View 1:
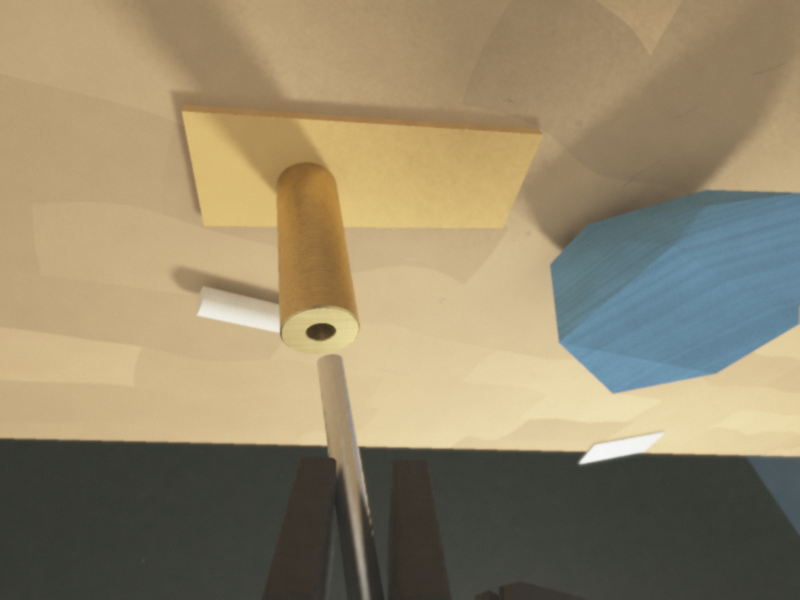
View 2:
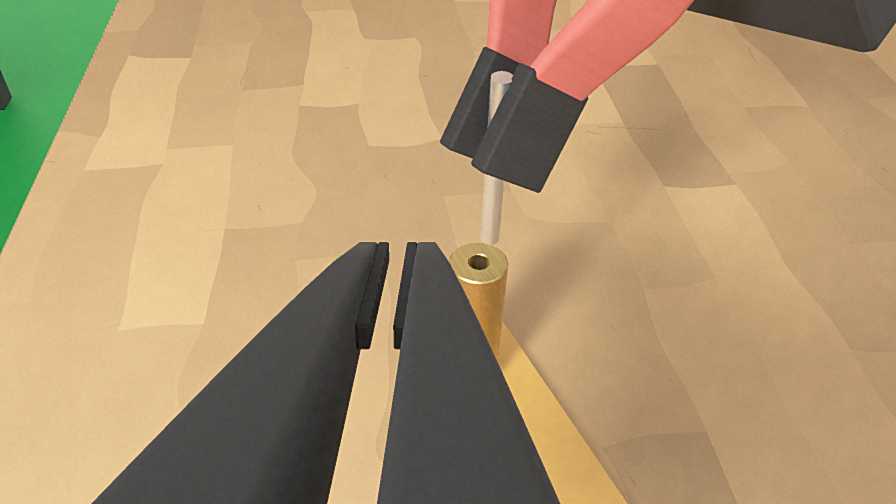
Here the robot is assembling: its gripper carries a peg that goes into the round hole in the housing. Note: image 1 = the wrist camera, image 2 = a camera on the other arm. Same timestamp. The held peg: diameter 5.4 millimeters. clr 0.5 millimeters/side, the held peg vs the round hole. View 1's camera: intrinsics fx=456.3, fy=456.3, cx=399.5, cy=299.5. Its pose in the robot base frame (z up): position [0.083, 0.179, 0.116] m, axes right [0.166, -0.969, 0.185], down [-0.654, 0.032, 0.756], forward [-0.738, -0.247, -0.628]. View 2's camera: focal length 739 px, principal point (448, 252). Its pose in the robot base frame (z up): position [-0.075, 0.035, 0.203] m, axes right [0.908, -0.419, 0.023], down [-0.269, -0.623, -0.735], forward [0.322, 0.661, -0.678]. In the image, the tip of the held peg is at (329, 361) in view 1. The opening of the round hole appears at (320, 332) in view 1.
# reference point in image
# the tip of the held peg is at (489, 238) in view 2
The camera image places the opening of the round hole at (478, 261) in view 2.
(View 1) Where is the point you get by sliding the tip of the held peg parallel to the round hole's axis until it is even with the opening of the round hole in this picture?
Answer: (326, 325)

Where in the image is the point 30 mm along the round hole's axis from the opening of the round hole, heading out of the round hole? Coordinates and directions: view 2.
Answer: (484, 179)

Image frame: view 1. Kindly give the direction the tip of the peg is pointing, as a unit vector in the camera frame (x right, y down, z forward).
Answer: [-0.22, -0.77, 0.60]

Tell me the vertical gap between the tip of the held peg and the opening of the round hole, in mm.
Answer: 9.2 mm

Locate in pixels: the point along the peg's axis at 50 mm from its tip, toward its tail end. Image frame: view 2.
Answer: (501, 85)

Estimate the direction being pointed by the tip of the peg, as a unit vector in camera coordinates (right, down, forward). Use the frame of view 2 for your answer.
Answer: [-0.02, 0.70, 0.71]

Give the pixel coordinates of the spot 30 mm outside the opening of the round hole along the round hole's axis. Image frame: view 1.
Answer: (333, 468)

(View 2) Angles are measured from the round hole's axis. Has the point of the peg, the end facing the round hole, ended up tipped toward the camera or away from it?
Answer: Away from it

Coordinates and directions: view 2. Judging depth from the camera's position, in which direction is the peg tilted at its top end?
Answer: Toward the camera's position

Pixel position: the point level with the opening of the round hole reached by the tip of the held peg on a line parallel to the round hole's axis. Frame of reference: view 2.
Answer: (487, 261)

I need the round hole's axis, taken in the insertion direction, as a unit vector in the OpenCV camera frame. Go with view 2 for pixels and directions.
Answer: [-0.02, 0.73, 0.68]

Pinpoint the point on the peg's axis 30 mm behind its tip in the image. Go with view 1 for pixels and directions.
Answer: (353, 518)

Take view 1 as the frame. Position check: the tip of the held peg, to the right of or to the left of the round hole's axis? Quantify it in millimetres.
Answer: right, 1.3 mm

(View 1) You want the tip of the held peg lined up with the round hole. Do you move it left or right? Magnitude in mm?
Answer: left, 1.3 mm
